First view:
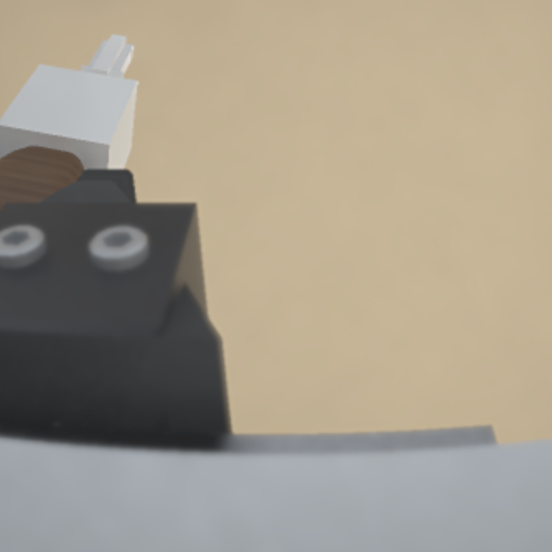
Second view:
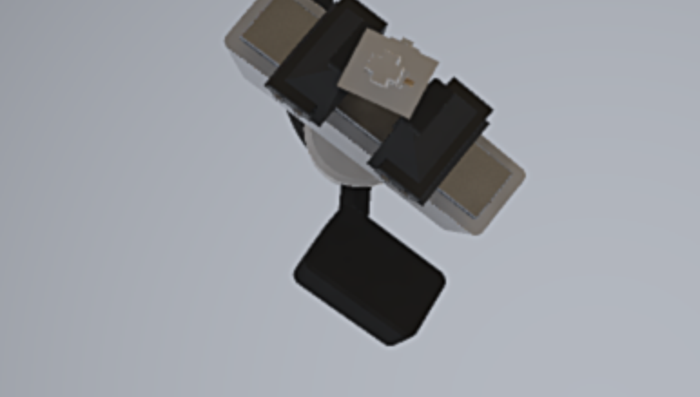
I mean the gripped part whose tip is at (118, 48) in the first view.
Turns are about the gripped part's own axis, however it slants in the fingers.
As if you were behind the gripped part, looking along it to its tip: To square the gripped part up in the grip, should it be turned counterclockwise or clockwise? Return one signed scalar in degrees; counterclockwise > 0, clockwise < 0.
13

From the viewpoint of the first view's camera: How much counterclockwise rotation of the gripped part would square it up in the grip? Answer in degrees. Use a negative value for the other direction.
13

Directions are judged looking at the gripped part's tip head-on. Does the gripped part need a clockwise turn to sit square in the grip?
Yes

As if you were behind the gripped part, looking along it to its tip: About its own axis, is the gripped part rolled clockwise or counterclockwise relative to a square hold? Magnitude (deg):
Clockwise, 13°

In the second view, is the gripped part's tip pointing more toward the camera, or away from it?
Toward
